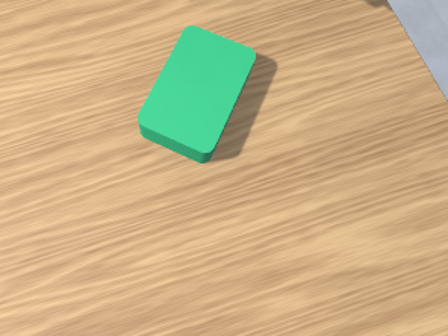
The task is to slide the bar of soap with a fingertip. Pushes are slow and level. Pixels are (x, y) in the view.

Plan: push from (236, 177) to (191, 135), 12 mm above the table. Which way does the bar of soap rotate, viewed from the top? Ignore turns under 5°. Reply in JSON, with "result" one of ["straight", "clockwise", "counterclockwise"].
{"result": "clockwise"}
